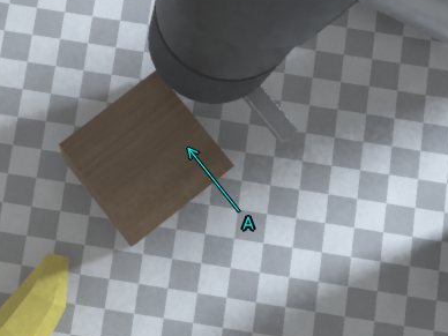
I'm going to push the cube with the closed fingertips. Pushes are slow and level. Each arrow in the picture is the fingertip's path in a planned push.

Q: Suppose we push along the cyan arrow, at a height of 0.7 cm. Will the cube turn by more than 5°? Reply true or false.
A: true
